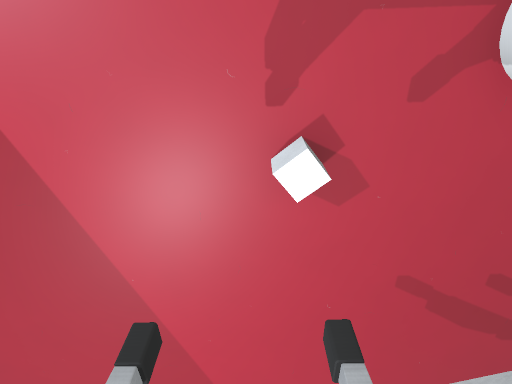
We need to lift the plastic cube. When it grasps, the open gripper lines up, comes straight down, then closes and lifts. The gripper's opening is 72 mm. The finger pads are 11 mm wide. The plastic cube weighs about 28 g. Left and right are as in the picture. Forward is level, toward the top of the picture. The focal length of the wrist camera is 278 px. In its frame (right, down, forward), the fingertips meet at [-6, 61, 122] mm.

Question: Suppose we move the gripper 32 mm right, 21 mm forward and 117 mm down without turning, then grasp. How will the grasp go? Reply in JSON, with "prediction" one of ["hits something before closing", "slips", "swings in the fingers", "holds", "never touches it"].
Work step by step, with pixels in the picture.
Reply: Open fingertips: [243, 179] and [336, 177]
Their height above the table: 22 mm
Way in: clear.
The fingers overlap it by 9 mm from their tips.
Width at the pads: 40 mm
Once gripped, the pads press on it about 10° from head-on.
Weight: about 28 g
Center of mass: [299, 168], 5 mm horizontally from the middle of where it's gripped
The pads can hold that.
Answer: {"prediction": "holds"}
